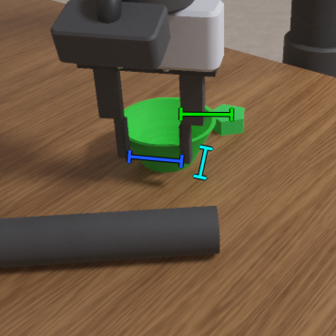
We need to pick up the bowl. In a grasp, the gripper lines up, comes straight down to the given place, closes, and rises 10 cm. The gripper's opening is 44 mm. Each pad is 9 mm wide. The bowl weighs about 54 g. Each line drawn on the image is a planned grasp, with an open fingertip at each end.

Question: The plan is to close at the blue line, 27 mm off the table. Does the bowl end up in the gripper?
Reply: No
